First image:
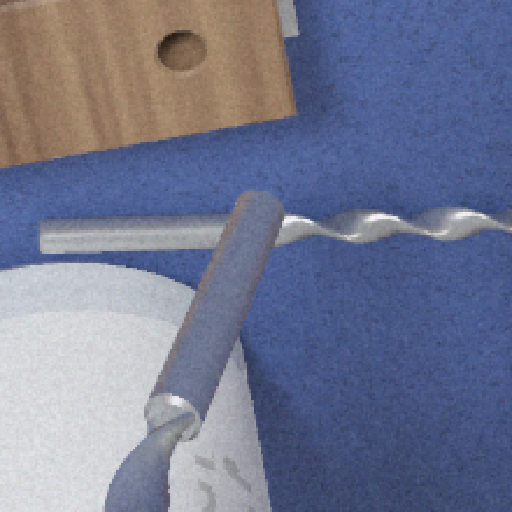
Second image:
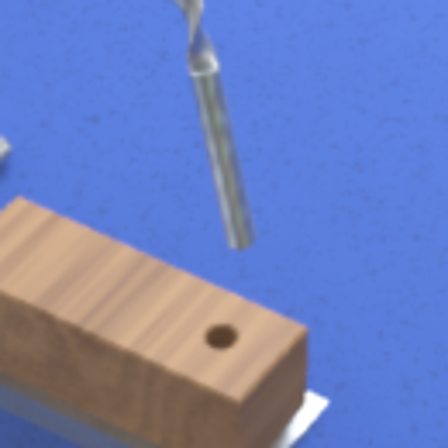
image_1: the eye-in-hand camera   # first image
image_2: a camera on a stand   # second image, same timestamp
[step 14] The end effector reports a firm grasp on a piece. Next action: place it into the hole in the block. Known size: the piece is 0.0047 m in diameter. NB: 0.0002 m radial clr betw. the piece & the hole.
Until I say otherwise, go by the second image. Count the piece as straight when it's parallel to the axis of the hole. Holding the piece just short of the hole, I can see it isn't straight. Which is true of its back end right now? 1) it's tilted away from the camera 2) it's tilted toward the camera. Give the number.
1

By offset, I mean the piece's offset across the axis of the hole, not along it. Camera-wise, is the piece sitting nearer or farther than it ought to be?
nearer

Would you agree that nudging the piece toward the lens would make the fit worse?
Yes

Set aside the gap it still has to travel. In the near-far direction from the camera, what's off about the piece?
It's too near the camera.

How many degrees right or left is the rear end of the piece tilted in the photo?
12° left.

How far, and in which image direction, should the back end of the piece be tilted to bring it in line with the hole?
12° to the right

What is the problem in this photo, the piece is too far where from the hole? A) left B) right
B
